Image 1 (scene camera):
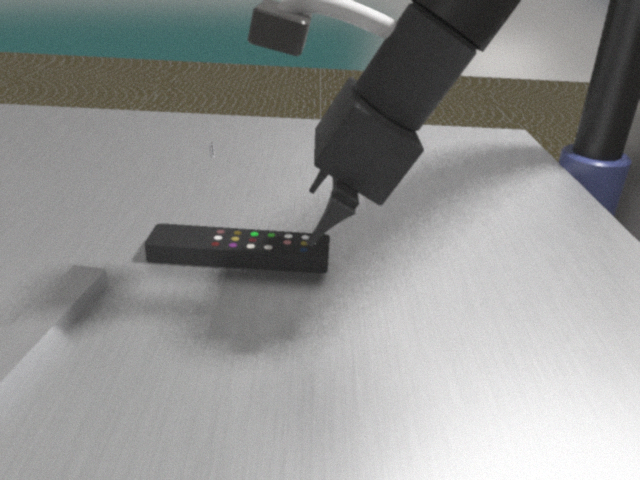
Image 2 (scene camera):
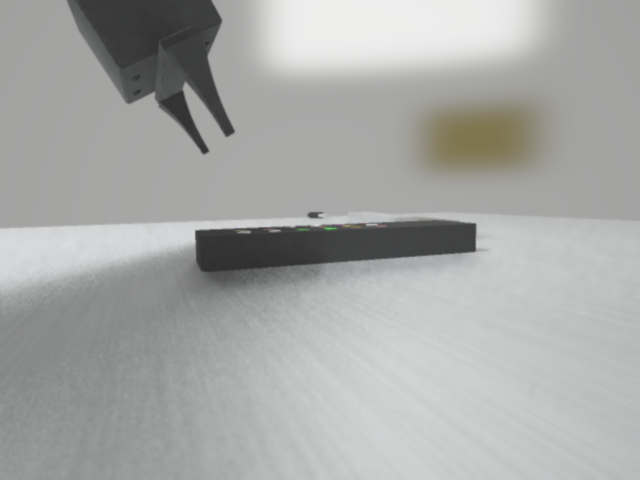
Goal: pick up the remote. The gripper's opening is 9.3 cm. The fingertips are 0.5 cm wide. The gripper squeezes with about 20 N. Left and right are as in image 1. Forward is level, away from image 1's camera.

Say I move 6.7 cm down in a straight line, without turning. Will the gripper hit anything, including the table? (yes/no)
yes
